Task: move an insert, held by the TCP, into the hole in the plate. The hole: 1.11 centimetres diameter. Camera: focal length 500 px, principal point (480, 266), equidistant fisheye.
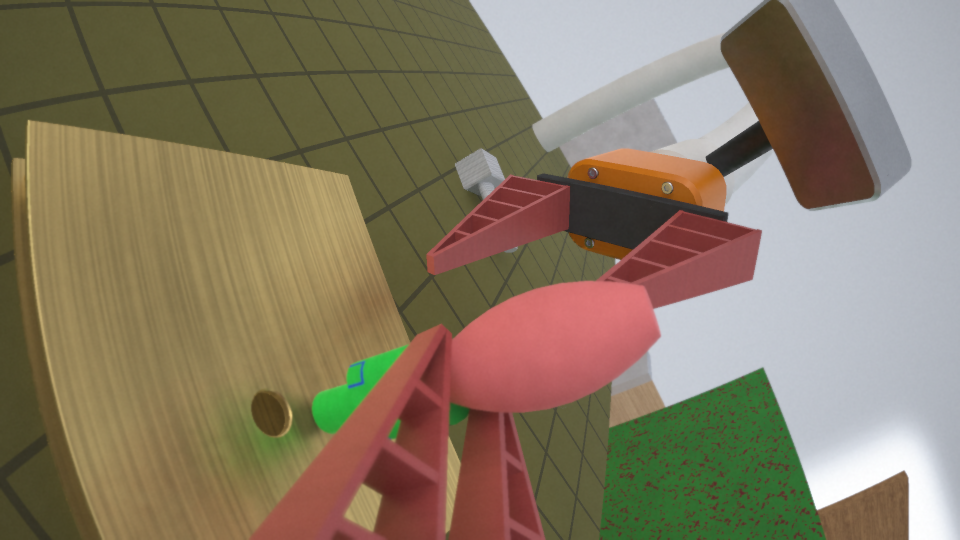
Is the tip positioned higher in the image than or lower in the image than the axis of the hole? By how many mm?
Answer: 4.8 mm lower
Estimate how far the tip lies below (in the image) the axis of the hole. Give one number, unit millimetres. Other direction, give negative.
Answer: 4.8
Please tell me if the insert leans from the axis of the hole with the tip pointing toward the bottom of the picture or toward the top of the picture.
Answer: up
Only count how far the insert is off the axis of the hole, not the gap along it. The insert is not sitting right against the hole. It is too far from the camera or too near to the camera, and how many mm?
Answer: Too far from the camera, by 13.2 mm.
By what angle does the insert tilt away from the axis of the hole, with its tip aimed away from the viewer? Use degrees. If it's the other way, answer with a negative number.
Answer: -4
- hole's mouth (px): (271, 412)
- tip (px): (326, 412)
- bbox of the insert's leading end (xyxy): [312, 392, 340, 433]
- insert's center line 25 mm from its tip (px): (408, 390)
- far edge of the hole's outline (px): (288, 406)
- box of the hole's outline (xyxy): [252, 390, 290, 435]
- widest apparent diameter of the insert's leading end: 42 px
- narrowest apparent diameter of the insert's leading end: 27 px
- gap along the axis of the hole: 3.8 mm
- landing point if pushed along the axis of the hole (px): (317, 416)
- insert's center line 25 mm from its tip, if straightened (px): (401, 384)
